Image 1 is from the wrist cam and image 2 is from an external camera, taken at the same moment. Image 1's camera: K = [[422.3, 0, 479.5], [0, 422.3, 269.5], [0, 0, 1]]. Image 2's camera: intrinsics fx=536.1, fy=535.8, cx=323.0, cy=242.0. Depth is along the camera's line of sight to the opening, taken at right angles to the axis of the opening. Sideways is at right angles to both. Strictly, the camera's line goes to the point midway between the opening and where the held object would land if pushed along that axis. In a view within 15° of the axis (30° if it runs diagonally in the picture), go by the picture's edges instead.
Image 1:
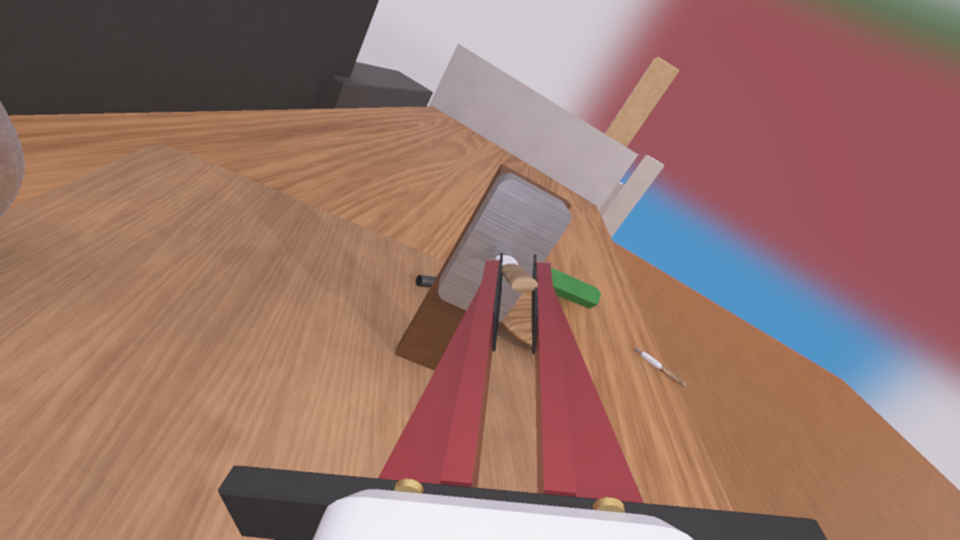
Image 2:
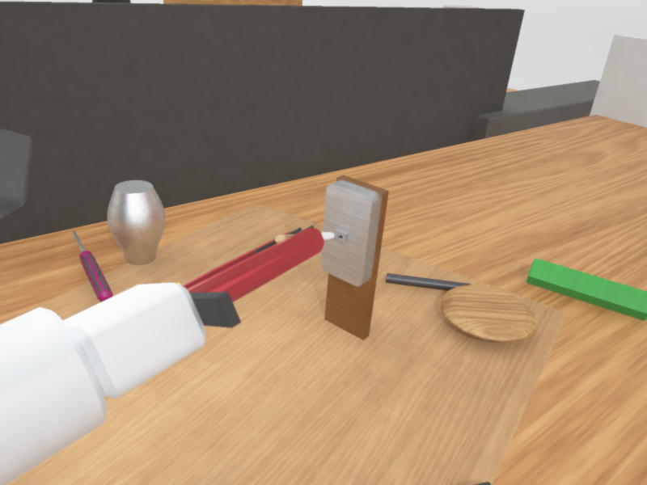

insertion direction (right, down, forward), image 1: [-0.03, -0.46, 0.89]
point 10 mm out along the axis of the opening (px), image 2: (331, 241)
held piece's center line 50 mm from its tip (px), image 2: (287, 238)
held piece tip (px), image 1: (499, 256)
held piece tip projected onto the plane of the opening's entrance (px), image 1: (499, 255)
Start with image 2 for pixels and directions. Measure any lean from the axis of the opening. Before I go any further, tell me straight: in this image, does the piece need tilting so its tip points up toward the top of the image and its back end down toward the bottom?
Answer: Yes
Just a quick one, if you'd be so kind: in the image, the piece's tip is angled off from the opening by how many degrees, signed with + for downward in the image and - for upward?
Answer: +14°
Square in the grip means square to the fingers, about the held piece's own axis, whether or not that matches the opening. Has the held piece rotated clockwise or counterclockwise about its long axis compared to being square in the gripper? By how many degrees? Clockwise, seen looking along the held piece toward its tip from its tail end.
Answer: Can't tell exactly from this view: somewhere between 5° clockwise and 27° counterclockwise. I'd look again from closer, or from another side.
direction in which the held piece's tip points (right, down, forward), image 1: [-0.10, -0.20, 0.97]
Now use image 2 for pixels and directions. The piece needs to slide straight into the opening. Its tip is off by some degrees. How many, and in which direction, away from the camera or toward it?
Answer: 8 degrees, away from the camera.
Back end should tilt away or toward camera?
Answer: away
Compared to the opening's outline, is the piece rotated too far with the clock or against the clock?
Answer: against
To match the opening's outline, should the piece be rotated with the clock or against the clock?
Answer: with
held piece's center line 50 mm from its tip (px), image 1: (521, 281)
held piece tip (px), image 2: (338, 235)
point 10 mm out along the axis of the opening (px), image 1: (503, 267)
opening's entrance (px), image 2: (340, 236)
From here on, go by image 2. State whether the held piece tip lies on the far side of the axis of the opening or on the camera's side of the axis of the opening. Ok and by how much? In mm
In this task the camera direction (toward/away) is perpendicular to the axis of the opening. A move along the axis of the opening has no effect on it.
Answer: far side, 0.7 mm
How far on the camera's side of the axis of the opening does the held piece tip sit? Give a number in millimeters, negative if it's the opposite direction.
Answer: -0.7
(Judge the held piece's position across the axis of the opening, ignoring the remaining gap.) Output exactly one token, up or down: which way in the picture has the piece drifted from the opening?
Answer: up
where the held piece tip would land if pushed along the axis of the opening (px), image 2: (338, 235)
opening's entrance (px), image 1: (501, 257)
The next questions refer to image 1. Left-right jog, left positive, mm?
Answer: -0.7 mm
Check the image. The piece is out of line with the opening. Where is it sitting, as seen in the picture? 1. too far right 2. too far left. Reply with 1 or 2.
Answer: 2
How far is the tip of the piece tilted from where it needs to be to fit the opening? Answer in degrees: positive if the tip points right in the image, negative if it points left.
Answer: -7°
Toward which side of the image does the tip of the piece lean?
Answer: Left
